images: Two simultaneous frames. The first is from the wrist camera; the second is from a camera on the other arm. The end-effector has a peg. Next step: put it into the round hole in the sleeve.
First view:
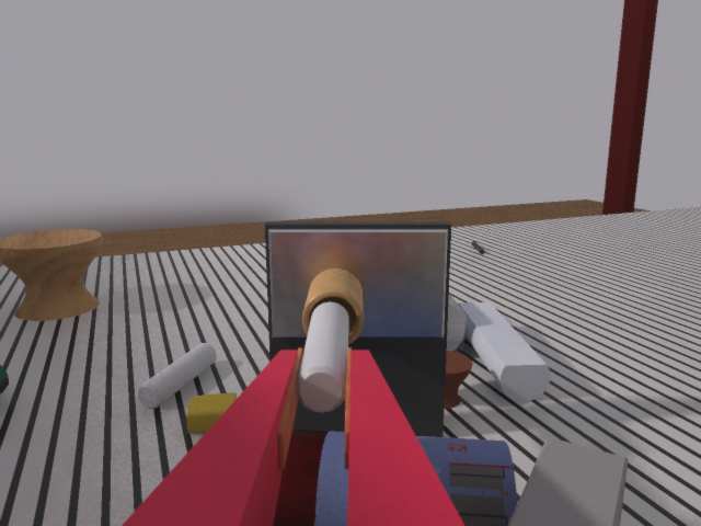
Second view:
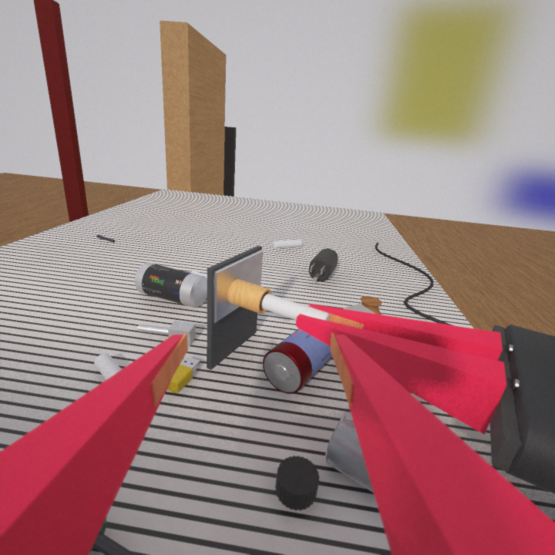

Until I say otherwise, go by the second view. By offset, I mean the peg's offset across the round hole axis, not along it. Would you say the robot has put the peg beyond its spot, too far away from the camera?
No
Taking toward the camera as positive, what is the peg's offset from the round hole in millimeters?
0.9 mm
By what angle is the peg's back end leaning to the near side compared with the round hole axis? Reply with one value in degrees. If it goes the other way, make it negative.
0
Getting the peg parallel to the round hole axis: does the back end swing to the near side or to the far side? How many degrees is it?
0 degrees
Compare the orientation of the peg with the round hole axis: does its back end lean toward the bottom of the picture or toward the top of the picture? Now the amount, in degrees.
0 degrees
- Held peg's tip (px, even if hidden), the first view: (330, 318)
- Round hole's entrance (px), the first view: (332, 320)
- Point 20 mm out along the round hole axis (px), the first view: (329, 347)
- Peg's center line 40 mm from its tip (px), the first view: (322, 379)
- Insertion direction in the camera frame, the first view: [0.00, -0.24, 0.97]
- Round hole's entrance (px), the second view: (265, 301)
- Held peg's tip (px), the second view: (265, 301)
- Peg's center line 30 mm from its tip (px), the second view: (304, 314)
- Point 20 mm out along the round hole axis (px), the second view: (291, 310)
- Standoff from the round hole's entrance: 0.2 mm
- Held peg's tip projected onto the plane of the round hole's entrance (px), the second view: (265, 301)
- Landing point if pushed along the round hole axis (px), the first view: (330, 318)
